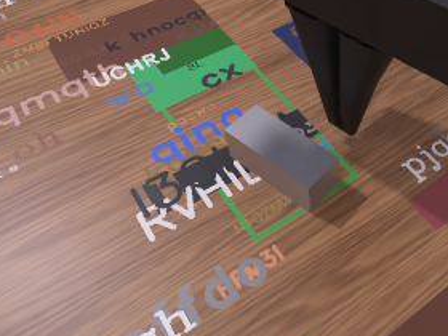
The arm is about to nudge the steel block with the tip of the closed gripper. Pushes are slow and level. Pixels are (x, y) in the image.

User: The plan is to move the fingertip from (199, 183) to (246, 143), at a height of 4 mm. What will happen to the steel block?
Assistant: It slides, and turns clockwise by about 25° (seen from above).
